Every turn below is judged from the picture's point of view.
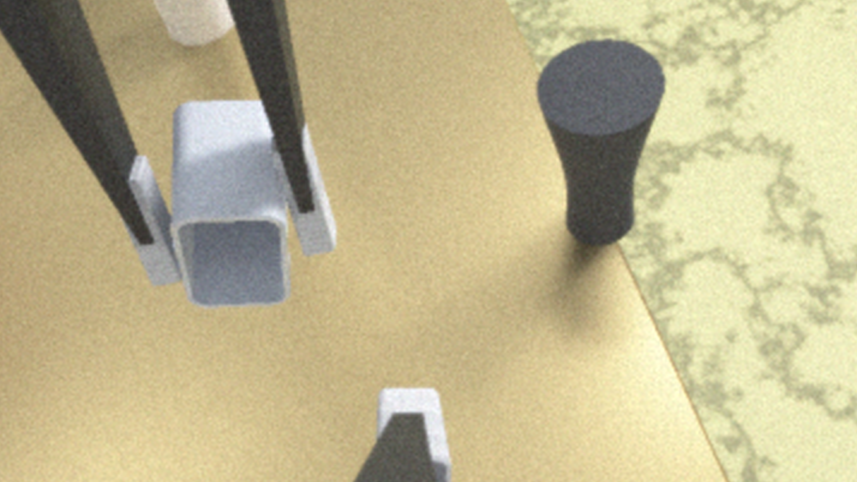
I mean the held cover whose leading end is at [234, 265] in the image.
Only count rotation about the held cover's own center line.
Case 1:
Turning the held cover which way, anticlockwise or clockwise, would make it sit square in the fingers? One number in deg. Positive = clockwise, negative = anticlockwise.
-14

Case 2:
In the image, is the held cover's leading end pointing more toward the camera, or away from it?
toward
